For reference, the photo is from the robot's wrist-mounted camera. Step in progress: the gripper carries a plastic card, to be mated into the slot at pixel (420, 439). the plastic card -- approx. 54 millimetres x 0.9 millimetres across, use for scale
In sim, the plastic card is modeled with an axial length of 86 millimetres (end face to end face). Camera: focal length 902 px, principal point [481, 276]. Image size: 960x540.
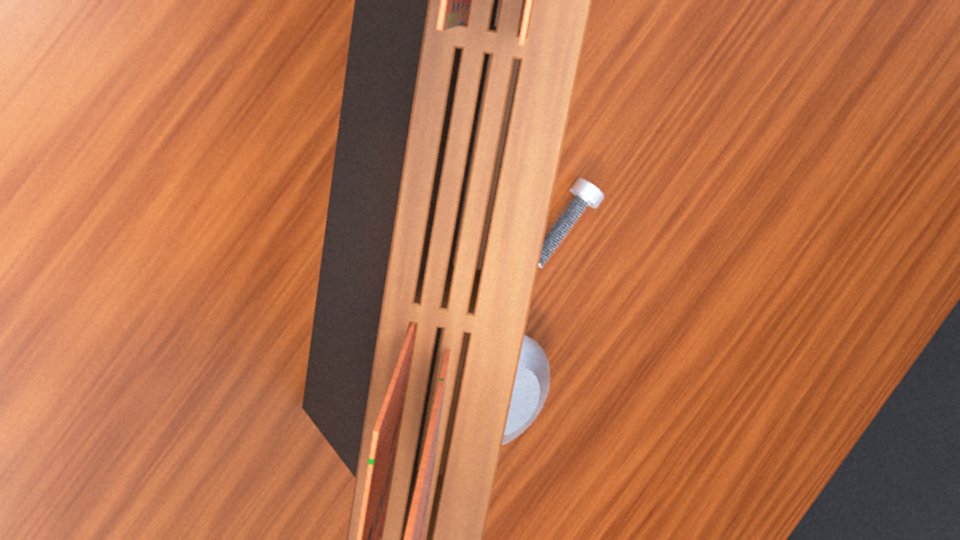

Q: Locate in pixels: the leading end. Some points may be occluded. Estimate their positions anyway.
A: [432, 464]
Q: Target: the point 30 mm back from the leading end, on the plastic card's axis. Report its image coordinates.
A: [420, 528]
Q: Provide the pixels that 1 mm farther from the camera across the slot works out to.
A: 4.0
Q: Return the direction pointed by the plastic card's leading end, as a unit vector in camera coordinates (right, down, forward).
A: [0.02, -0.20, 0.98]
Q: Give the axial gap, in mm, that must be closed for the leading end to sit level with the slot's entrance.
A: 4.3 mm
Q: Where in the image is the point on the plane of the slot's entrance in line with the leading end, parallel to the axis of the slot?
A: [434, 455]
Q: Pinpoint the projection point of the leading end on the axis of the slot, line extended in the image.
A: [418, 448]
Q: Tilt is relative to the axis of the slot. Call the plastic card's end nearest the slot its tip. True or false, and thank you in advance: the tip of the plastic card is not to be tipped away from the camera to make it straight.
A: True
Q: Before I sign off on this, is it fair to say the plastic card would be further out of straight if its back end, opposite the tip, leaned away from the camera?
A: No
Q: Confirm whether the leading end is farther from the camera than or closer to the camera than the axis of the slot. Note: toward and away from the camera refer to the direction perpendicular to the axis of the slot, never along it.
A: Farther
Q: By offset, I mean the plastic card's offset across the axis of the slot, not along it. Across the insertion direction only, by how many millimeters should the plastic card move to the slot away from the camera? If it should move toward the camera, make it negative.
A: -3.1 mm
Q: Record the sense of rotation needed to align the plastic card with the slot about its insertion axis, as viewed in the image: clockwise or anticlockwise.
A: clockwise
